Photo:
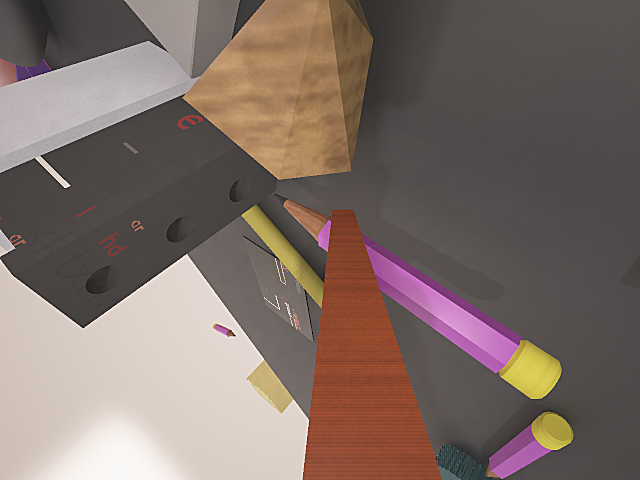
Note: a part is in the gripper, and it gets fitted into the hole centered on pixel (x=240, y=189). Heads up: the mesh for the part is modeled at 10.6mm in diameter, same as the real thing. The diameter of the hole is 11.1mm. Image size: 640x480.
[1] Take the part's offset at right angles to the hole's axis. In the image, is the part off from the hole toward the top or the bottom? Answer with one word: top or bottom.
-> top

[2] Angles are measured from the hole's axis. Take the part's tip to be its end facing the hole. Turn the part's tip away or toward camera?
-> toward

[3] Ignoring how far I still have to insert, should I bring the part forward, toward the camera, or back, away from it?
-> I should bring it back.
